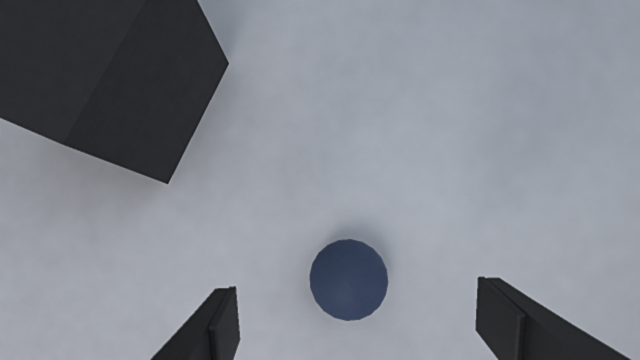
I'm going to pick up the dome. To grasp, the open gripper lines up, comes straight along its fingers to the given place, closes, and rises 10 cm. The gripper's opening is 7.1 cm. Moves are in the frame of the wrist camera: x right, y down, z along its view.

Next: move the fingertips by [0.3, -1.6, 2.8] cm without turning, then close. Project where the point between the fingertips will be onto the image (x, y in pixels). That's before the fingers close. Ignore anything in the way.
[356, 238]

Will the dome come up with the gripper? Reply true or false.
false
